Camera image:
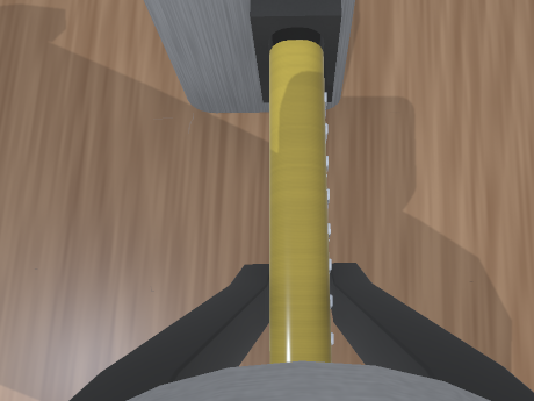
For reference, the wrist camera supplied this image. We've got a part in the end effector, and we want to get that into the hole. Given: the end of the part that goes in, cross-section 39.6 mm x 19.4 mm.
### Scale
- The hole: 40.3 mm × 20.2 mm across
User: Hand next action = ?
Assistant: It's lined up and straight, so push it straight in.
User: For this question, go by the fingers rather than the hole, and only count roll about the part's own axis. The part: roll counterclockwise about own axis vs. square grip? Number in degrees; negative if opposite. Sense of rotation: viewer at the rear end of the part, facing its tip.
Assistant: 0
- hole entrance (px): [296, 65]
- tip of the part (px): [296, 75]
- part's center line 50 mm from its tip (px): [298, 198]
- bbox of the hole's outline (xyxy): [268, 27, 323, 95]
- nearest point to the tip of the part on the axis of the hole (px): [296, 75]
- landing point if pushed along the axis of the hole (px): [296, 65]
